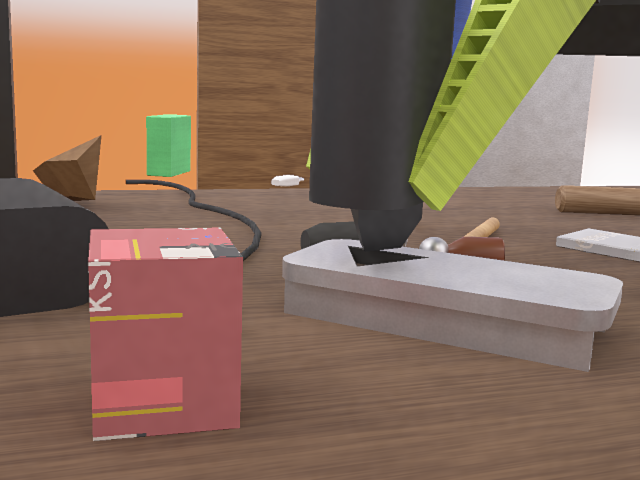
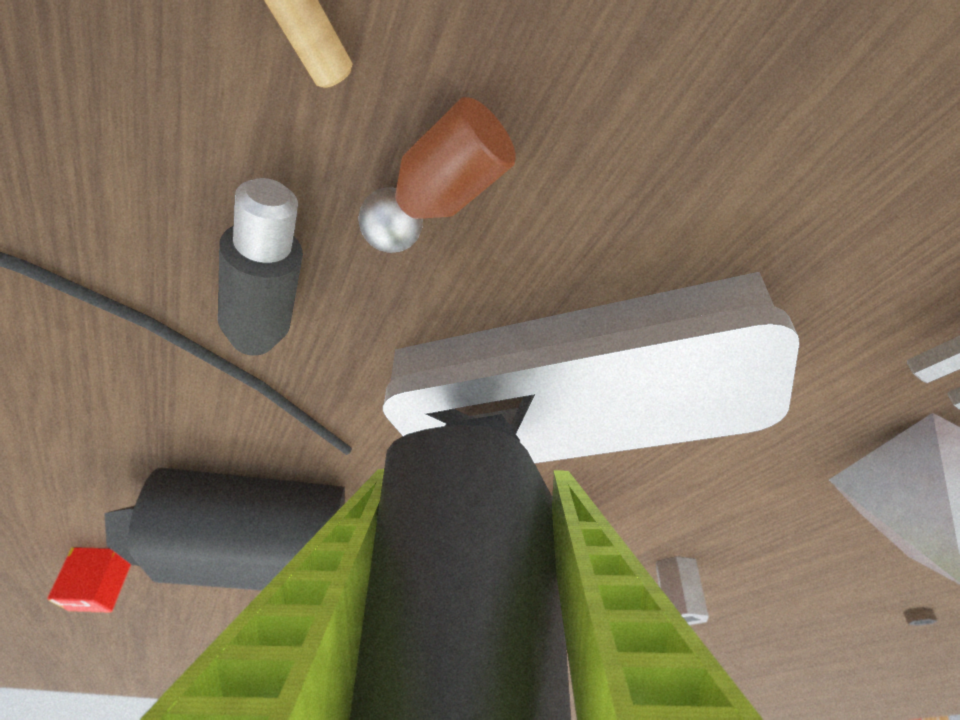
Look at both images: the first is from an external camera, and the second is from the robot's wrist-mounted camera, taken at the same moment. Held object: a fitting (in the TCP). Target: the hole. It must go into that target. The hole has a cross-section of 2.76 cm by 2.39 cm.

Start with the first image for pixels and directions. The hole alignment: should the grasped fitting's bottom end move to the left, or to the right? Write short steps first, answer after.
Tip at (375, 247), hole at (378, 256)
Gap along the axis ≈ 2.3 mm
Pushed straight in, it lands at (374, 254)
Its miss has a component of 3.6 px to the left
Scale that way ≈ 3.17 px/mm
Offset = 3.6 / 3.17 = 1.1 mm
Final answer: right

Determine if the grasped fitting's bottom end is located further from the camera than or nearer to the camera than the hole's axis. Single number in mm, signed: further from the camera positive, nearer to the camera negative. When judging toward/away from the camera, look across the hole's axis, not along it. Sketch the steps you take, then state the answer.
The first image: tip at (375, 247), hole at (378, 256)
The second image: tip at (479, 427), hole at (488, 421)
Let g be the gap along the axis, d the offset away from the first image's camera, and s the offset to the right in the first image
s ≈ -1.1 mm
In the first image it looks 2.8 mm out along the axis: 0.97 g + 0.22 d = 2.8
In the second image it looks -2.4 mm across the axis (right is positive): -0.65 d + 0.76 s = -2.4
Solving: g = 2.3 mm, d = 2.4 mm
Final answer: 2.4

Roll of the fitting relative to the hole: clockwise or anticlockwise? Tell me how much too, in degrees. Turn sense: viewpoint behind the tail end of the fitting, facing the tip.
1° clockwise

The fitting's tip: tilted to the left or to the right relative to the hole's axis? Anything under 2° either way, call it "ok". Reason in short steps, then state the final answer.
Tip at (375, 247)
50 mm back along its center line: (384, 86)
If it were straight, that would be at (384, 86)
The difference has a component of 0.0 px to the right
At about 3.3 px/mm, that's 0.0 / 3.3 = 0.0 mm
Its tail end leans asin(0.0 / 50) = 0° that way
Final answer: ok
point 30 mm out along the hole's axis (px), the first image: (383, 161)
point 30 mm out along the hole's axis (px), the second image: (487, 536)
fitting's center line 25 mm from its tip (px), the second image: (476, 523)
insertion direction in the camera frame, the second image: [0.02, -0.78, 0.62]
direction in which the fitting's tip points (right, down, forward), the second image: [0.02, -0.78, 0.62]
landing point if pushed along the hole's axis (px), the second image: (479, 419)
